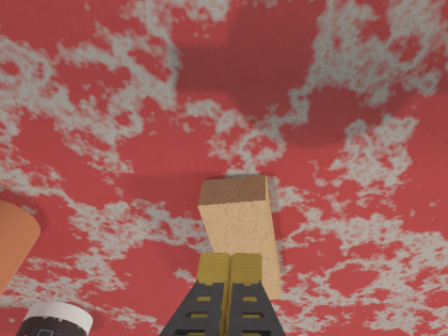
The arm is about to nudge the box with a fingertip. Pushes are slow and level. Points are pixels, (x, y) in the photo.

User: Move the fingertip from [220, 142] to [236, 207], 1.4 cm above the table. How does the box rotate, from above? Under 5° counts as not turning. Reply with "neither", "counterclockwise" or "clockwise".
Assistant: neither
